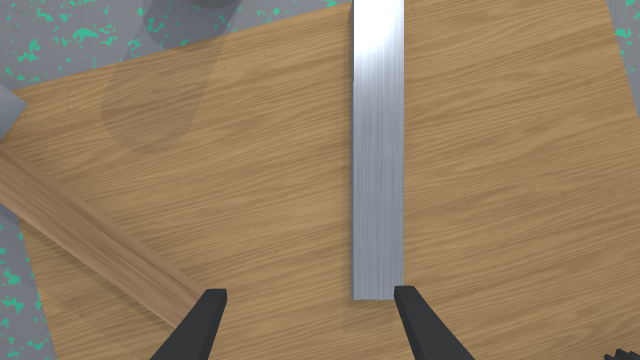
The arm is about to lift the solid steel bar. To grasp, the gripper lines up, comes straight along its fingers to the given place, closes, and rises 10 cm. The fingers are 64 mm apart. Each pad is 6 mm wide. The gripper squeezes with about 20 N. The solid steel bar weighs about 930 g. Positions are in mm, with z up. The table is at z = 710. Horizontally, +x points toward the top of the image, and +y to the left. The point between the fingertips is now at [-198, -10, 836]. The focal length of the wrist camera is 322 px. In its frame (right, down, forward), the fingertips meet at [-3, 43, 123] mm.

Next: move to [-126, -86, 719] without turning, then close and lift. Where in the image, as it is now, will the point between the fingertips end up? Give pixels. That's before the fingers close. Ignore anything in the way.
[412, 141]

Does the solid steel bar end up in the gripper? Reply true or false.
false

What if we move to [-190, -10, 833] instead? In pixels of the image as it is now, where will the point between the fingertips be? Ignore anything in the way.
[311, 268]

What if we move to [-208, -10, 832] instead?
[311, 314]

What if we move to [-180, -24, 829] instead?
[345, 242]

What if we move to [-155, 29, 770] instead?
[245, 181]
